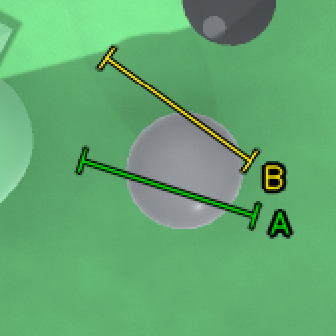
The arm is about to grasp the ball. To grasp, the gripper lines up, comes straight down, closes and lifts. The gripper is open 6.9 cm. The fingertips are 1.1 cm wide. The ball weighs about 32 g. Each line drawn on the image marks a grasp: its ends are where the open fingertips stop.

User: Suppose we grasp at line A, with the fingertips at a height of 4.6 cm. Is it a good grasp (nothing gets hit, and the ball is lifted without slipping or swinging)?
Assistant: No
